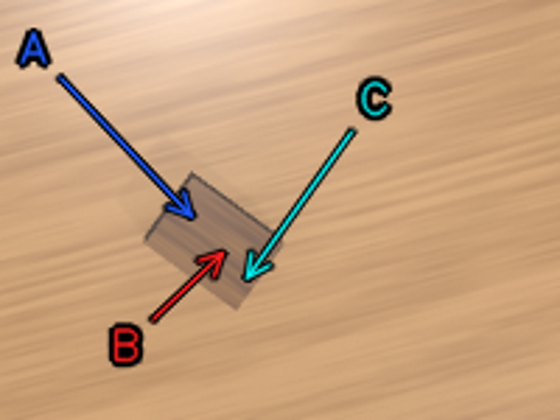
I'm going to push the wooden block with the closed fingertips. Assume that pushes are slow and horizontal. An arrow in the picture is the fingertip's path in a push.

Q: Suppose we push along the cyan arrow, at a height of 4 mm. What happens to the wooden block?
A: It slides, and turns clockwise by about 45° (seen from above).
